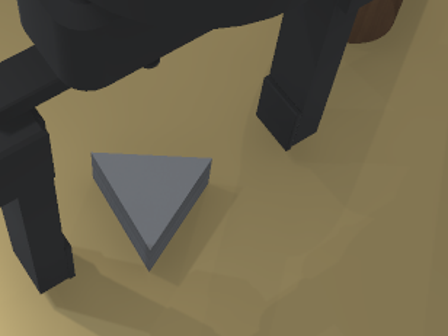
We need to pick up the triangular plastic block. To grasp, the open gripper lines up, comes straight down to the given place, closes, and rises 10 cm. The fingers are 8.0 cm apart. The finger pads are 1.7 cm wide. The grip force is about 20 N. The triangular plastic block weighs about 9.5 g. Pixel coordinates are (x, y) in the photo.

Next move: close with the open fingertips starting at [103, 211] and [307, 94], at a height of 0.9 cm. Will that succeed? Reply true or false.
true
